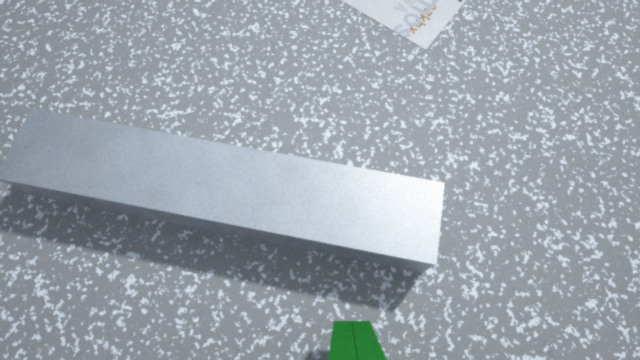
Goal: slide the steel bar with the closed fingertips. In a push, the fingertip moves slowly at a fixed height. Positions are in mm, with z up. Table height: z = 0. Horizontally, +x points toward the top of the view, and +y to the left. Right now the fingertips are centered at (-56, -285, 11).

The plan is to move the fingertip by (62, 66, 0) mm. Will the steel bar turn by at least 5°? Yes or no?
No

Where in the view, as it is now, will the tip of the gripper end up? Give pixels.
(182, 164)

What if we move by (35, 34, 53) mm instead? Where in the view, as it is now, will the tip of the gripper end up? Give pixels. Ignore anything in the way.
(228, 184)
